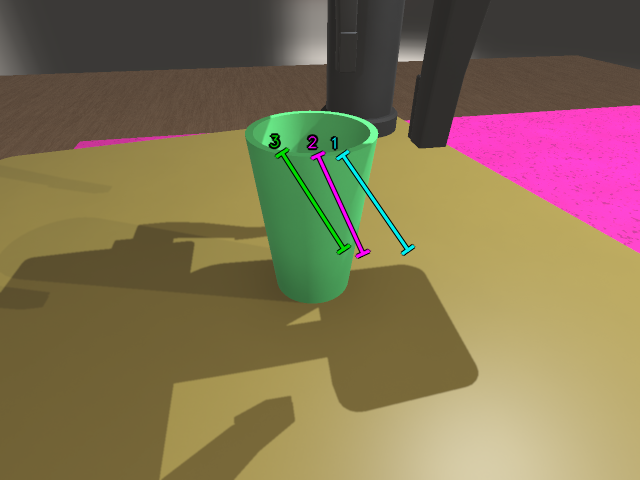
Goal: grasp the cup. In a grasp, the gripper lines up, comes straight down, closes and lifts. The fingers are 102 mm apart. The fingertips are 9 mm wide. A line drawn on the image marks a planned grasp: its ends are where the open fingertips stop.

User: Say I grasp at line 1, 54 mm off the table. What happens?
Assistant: It slips out as the fingers close.
